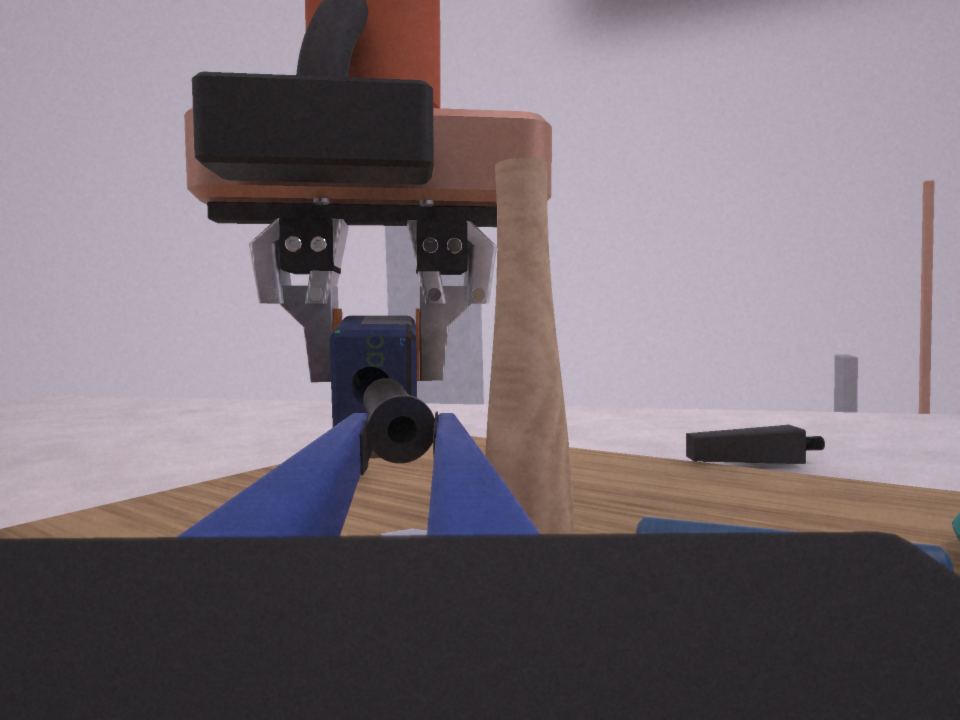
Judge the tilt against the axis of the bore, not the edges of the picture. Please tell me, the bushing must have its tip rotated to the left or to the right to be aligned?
To the right.
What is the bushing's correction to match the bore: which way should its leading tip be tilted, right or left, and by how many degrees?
Right, 9 degrees
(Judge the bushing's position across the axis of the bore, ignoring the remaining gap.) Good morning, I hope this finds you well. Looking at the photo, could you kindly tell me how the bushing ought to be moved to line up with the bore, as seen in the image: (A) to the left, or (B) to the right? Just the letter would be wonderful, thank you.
A
